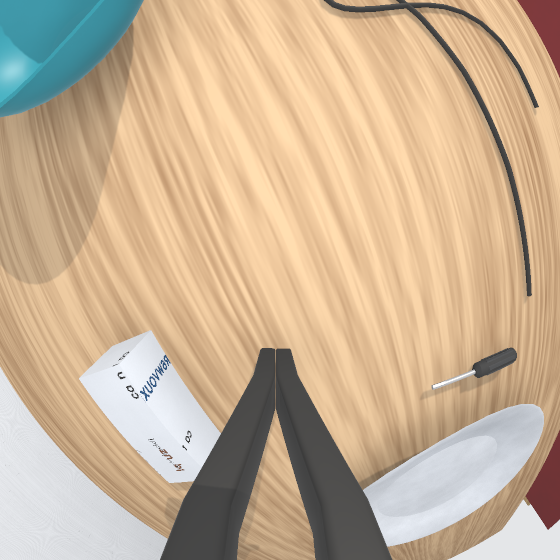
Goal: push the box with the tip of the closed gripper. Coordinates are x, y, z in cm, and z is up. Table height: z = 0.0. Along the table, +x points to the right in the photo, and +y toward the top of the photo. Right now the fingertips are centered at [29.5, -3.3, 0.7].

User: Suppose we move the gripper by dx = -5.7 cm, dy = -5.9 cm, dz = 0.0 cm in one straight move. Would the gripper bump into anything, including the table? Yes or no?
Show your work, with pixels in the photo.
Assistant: Path of the gripper's tip: [275, 366] to [190, 435]
Height above the table: 0.7 cm to 0.7 cm
After 4.8 cm, a finger hits the box at [193, 458].
Answer: Yes

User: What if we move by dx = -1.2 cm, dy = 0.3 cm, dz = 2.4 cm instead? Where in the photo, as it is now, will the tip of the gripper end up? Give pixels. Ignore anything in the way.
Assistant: [249, 390]
